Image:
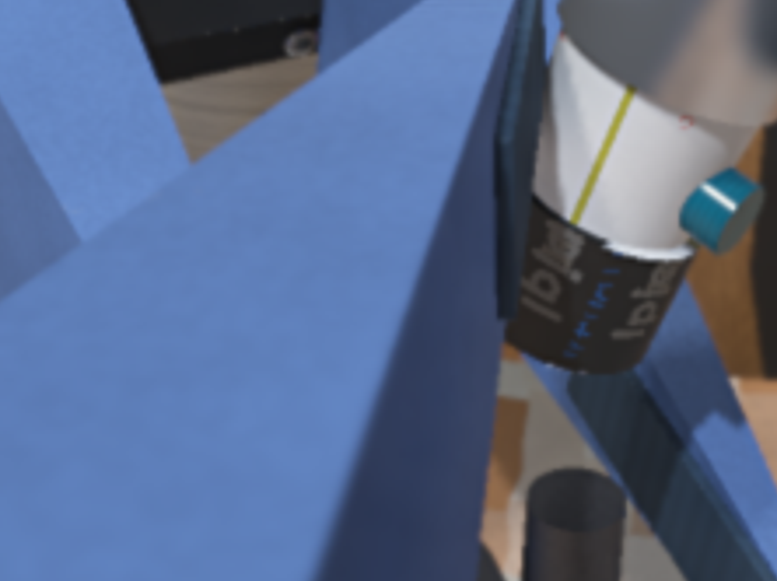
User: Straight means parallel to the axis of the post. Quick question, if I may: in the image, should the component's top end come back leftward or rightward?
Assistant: It should come back 19.7° leftward.

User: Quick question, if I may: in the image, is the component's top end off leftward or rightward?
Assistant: It is off 19.7° rightward.

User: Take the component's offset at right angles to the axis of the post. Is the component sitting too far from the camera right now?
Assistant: Yes

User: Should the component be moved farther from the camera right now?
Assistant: No

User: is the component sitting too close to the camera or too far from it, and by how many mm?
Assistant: too far from the camera, 7 mm

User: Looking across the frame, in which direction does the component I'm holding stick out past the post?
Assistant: To the left.

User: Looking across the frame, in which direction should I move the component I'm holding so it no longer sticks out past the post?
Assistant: To the right.
